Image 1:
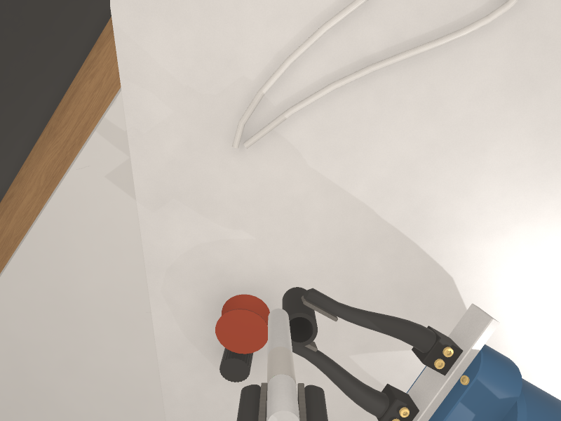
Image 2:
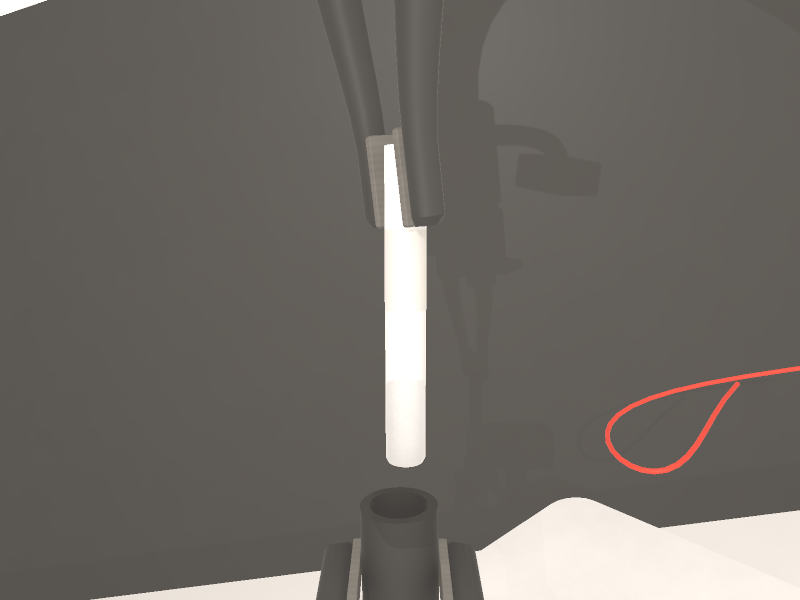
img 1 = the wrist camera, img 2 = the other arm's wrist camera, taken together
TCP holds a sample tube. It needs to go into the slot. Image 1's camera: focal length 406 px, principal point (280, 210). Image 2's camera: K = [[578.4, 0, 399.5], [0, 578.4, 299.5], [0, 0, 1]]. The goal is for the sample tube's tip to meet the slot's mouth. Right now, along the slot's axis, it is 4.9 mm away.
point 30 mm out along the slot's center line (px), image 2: (396, 372)
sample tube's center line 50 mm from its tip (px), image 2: (405, 254)
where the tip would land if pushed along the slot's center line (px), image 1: (278, 313)

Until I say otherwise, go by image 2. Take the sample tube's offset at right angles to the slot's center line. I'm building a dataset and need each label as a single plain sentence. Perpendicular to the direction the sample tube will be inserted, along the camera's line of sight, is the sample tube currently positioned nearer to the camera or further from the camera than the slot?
It is positioned further from the camera.

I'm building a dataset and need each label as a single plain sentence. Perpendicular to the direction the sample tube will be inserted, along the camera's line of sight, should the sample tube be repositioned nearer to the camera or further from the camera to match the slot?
It should be repositioned nearer to the camera.
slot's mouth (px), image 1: (299, 329)
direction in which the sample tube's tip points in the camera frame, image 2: [0.00, 0.99, 0.15]
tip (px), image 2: (405, 459)
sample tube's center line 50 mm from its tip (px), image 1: (281, 377)
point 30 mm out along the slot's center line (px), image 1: (302, 362)
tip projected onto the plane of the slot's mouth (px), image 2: (405, 479)

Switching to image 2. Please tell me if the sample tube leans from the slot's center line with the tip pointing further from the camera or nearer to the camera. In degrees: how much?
further, 2°
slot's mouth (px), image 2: (398, 504)
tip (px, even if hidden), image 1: (278, 317)

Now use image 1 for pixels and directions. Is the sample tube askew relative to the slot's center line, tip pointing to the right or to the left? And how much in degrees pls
left, 2°

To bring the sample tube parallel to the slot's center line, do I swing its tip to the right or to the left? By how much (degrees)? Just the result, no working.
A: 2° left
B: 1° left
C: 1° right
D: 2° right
D
